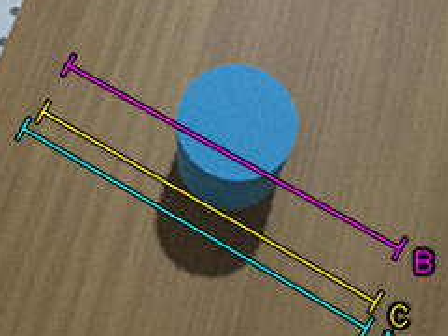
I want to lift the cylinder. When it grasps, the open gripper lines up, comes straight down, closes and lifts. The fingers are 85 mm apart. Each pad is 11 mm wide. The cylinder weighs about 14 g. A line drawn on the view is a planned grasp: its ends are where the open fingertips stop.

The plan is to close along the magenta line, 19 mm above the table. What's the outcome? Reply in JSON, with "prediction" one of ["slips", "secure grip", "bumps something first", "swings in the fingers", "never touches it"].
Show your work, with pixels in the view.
Open fingertips: [68, 65] and [399, 248]
Way in: clear.
The fingers overlap it by 11 mm from their tips.
Width at the pads: 25 mm
Once gripped, the pads press on it about 5° from head-on.
Weight: about 14 g
Center of mass: [232, 140], 5 mm horizontally from the middle of where it's gripped
The pads can hold that.
Answer: {"prediction": "secure grip"}
